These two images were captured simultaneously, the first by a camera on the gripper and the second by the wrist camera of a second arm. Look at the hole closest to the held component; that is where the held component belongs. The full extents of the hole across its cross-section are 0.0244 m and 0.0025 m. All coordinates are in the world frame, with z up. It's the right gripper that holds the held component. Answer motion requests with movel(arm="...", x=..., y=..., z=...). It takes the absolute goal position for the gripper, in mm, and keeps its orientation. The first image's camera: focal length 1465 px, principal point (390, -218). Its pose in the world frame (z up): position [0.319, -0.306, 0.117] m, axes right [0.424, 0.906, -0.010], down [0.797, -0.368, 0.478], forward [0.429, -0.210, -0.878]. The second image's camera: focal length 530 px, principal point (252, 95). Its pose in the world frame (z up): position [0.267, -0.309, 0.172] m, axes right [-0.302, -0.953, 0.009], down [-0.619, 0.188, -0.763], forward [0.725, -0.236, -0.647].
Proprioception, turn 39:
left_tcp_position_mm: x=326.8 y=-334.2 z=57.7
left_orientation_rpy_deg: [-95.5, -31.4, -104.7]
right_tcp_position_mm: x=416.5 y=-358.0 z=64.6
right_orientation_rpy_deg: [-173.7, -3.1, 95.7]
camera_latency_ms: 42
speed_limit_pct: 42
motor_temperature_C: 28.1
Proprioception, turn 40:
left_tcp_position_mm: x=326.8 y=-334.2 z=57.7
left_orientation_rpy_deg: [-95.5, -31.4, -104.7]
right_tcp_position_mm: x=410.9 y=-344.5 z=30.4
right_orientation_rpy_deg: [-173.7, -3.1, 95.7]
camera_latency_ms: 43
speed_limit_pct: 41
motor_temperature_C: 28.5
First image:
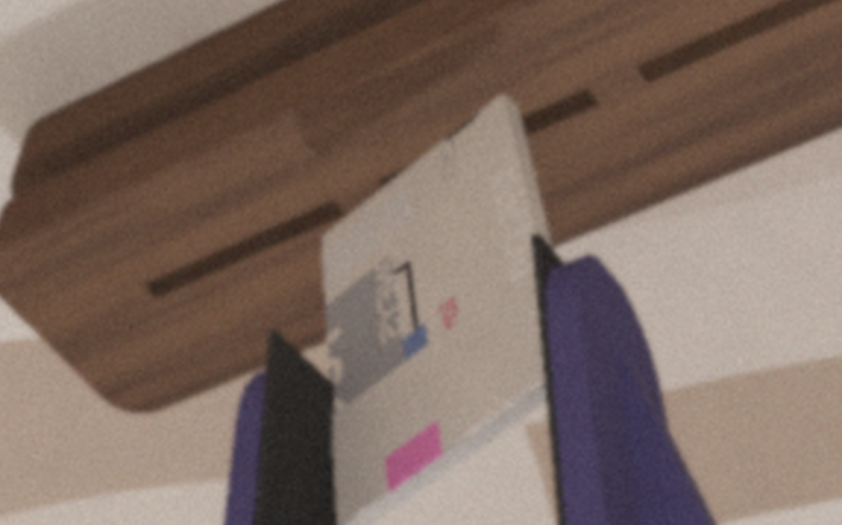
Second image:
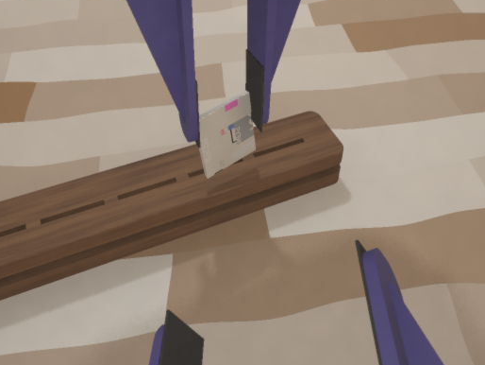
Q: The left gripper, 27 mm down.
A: movel(arm="left", x=326.8, y=-334.2, z=30.7)
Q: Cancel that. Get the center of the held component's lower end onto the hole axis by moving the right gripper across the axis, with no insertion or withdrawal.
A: movel(arm="right", x=416.3, y=-339.3, z=30.4)
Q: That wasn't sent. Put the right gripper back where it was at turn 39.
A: movel(arm="right", x=416.5, y=-358.0, z=64.6)
